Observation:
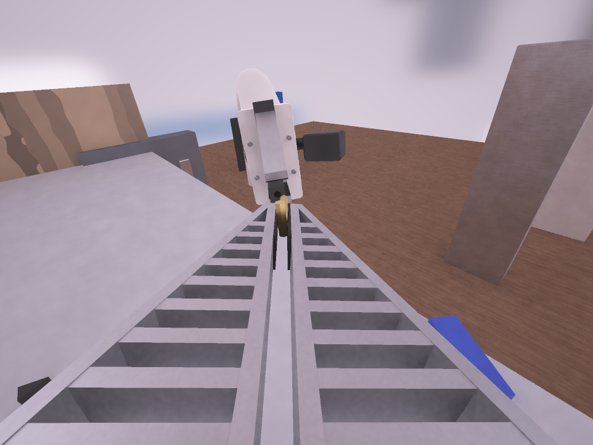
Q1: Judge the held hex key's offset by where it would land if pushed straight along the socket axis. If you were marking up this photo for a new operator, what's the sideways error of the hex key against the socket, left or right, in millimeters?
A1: Right, 3.3 mm

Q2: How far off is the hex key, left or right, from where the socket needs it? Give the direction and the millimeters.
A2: 3.3 mm right

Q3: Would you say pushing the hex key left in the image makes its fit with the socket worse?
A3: No

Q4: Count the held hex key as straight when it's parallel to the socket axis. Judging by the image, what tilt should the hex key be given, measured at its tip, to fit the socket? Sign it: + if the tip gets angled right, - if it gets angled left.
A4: -5°

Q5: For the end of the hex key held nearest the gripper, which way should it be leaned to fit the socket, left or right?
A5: right

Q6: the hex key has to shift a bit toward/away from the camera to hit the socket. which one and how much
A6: away, 3.0 mm

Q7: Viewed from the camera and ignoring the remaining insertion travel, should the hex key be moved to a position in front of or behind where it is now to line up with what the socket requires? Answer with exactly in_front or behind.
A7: behind
